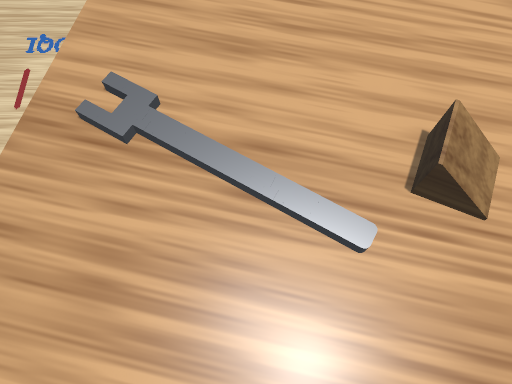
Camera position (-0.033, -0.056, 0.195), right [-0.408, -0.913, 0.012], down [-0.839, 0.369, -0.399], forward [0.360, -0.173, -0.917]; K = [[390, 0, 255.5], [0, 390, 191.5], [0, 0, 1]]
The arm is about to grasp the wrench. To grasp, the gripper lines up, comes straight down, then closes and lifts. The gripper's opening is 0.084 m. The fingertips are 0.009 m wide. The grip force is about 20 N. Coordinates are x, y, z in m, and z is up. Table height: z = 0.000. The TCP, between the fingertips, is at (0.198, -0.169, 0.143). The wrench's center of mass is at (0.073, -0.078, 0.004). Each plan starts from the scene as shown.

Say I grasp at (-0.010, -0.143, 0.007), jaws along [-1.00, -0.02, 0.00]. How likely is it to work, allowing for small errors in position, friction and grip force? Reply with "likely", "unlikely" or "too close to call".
unlikely

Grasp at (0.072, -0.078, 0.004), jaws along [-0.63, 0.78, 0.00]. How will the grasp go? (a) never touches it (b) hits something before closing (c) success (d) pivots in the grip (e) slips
c

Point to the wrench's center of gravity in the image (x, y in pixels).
(210, 155)

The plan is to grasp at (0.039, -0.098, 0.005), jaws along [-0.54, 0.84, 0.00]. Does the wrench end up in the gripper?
Yes

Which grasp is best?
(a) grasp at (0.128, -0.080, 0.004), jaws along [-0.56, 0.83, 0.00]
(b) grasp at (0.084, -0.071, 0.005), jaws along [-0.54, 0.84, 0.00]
(b)

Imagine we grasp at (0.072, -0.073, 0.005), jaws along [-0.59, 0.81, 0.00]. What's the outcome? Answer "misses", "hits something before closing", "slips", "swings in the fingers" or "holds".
holds

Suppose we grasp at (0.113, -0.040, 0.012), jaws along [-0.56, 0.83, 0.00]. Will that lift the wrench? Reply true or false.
false

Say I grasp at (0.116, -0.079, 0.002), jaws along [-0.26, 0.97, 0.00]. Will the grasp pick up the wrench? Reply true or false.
false
